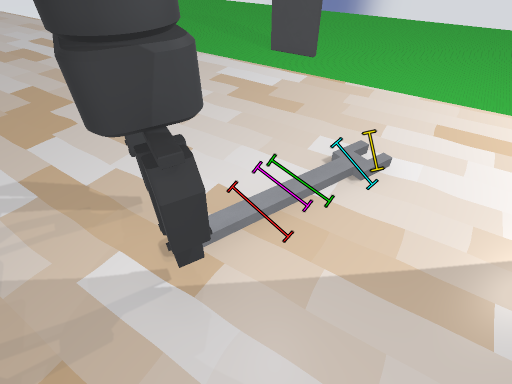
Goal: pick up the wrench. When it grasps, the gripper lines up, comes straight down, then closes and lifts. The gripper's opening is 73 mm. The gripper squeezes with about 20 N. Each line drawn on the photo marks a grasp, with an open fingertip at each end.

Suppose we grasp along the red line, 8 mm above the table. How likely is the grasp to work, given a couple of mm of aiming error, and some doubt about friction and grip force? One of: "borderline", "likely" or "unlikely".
likely
